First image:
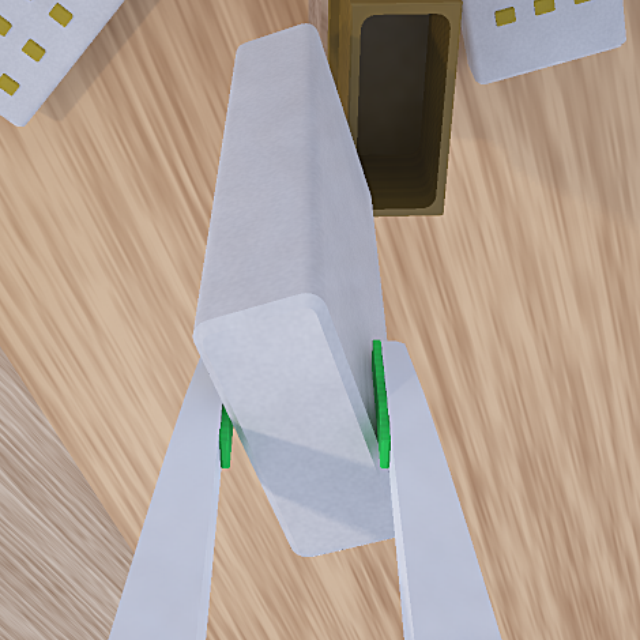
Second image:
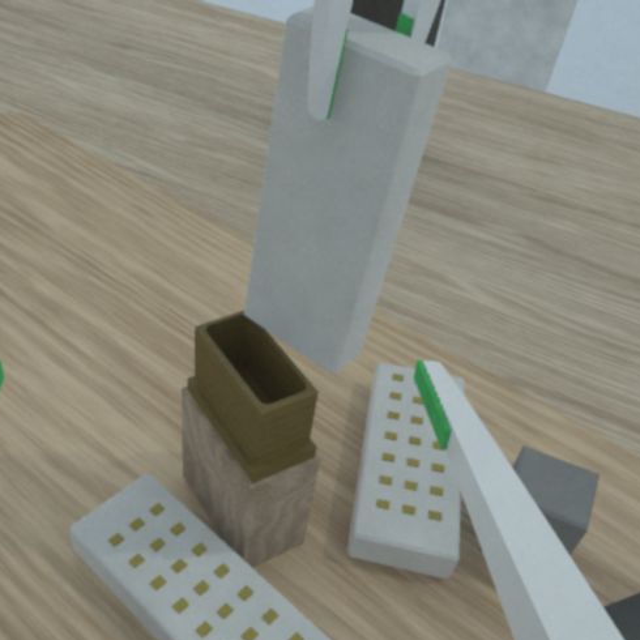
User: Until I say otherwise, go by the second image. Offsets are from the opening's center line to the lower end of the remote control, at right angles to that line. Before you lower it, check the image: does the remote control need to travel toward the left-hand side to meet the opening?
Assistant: Yes

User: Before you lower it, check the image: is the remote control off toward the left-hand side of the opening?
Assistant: No

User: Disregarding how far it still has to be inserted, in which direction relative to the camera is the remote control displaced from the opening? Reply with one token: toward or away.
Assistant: away

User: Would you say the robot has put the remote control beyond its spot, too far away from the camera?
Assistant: Yes

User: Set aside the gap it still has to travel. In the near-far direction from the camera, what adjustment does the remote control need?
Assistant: Move it nearer the camera.

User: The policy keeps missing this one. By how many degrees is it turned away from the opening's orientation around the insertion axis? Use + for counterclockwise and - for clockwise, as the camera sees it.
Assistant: 18°

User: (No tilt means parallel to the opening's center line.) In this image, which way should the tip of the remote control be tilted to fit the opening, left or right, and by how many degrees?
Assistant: Right, 3 degrees

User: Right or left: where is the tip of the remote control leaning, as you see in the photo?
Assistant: left

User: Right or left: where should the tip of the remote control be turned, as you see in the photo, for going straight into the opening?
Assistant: right

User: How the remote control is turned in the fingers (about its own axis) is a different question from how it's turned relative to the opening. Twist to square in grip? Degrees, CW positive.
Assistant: +18°
